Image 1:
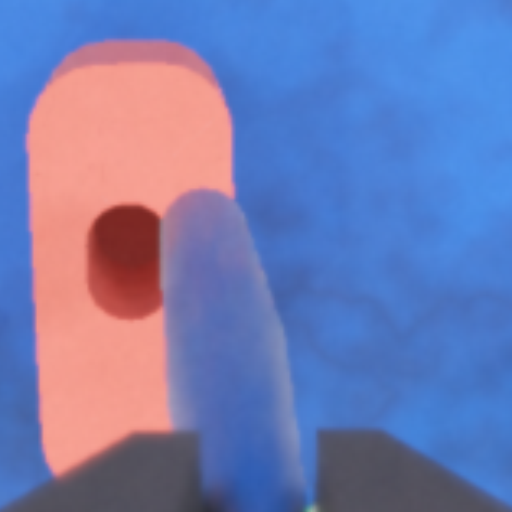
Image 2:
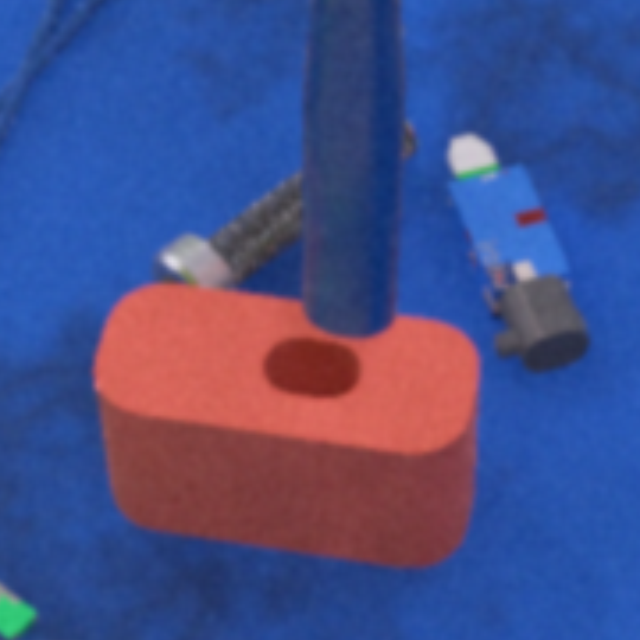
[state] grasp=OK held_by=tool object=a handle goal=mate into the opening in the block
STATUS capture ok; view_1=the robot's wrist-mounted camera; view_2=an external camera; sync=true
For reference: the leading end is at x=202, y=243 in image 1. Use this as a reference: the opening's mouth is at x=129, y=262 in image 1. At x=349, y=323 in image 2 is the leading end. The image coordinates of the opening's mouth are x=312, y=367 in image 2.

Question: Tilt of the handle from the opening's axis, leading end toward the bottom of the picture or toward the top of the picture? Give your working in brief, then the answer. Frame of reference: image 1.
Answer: Leading end at x=202, y=243
50 mm back along its center line: x=220, y=343
If it were straight, that would be at x=221, y=356
The difference has a component of 13.4 px toward the top of the picture
At about 9.55 px/mm, that's 13.4 / 9.55 = 1.4 mm
Its rear end leans asin(1.4 / 50) = 2° that way, so its leading end points toward the bottom of the picture
=> down
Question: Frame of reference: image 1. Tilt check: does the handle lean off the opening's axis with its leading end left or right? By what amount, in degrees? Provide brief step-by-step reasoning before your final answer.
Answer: Leading end at x=202, y=243
50 mm back along its center line: x=220, y=343
If it were straight, that would be at x=221, y=356
The difference has a component of 0.8 px left
At about 10.0 px/mm, that's 0.8 / 10.0 = 0.1 mm
Its rear end leans asin(0.1 / 50) = 0° that way
=> 0°
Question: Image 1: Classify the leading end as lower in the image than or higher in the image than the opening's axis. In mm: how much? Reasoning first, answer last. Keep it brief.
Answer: Leading end at x=202, y=243, opening at x=129, y=262
Gap along the axis ≈ 28.7 mm
Pushed straight in, it lands at x=196, y=200
Its miss has a component of 60.4 px toward the top of the picture
Scale that way ≈ 6.39 px/mm
Offset = 60.4 / 6.39 = 9.5 mm
=> 9.5 mm higher
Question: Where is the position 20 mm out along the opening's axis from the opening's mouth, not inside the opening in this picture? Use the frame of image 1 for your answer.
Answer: x=128, y=296
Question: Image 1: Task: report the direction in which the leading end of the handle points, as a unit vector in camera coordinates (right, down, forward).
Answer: [-0.08, -0.27, 0.96]
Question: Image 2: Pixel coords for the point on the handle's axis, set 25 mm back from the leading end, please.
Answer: x=351, y=232
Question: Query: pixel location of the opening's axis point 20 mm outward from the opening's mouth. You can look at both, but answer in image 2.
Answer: x=309, y=300
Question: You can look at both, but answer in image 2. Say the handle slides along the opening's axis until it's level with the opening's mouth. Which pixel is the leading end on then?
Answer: x=352, y=419
